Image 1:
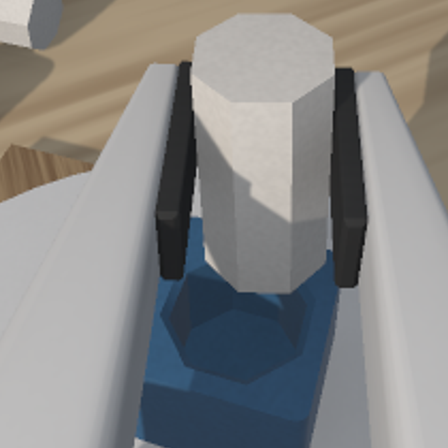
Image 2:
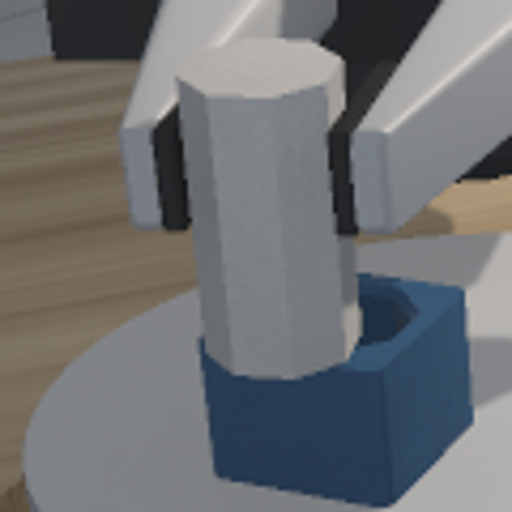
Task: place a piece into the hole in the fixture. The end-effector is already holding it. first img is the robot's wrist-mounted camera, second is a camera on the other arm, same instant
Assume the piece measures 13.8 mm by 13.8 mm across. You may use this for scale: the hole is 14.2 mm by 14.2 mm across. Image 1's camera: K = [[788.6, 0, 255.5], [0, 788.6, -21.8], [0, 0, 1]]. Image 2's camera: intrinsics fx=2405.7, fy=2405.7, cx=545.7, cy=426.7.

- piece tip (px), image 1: (265, 241)
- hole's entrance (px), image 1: (238, 307)
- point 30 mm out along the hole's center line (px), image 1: (238, 111)
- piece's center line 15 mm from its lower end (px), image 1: (264, 149)
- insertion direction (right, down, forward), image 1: [-0.01, 0.82, 0.58]
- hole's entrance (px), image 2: (333, 315)
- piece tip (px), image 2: (283, 342)
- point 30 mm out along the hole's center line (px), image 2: (305, 20)
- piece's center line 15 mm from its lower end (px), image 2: (270, 198)
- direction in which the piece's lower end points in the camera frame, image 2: [0.02, 0.86, 0.50]
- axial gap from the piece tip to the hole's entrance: 0.8 mm
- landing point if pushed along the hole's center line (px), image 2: (284, 350)
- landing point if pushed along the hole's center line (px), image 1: (265, 245)
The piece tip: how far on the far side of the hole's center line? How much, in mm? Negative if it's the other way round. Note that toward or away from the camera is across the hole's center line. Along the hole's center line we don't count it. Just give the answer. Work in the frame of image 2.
-6.8
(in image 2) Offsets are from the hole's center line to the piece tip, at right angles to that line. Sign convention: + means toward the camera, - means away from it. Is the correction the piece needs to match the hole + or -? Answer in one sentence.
The correction is -.
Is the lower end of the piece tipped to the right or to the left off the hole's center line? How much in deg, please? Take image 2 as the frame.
1° left
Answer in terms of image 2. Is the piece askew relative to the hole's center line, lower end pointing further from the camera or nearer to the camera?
further
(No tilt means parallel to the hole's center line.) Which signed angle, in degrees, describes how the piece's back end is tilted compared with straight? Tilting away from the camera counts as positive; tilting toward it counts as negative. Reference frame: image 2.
-3°
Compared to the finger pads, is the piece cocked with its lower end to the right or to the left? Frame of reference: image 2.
left
